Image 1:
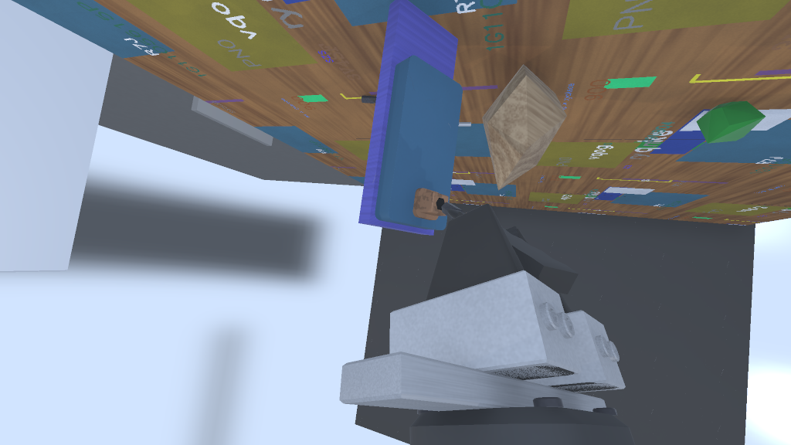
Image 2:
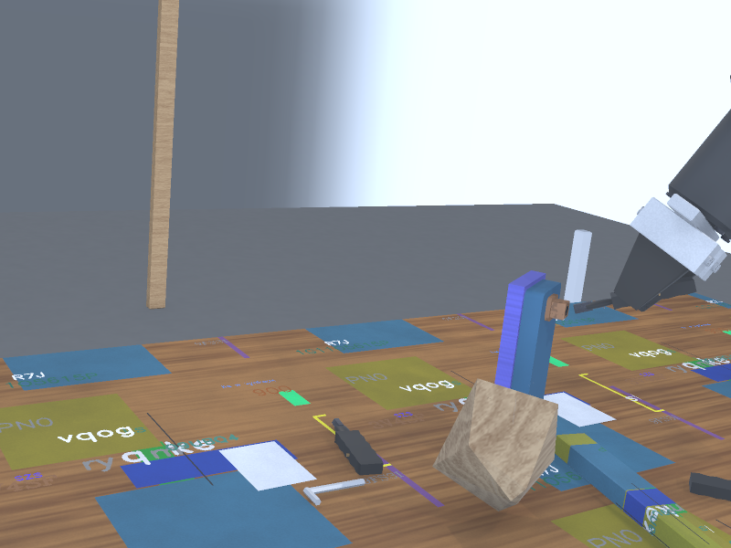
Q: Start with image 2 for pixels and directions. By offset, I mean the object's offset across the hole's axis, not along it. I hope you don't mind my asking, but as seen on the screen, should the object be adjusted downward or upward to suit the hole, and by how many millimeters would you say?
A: Downward, 1.6 mm

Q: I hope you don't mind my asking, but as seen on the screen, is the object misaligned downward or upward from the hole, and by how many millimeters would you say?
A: Upward, 1.6 mm

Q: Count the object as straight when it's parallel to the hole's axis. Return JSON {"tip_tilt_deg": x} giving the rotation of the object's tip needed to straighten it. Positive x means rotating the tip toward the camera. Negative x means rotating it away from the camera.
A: {"tip_tilt_deg": -9}

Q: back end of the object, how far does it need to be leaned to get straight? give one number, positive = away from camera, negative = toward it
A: -9°

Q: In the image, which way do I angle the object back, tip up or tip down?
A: Tip up

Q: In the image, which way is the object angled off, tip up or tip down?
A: Tip down
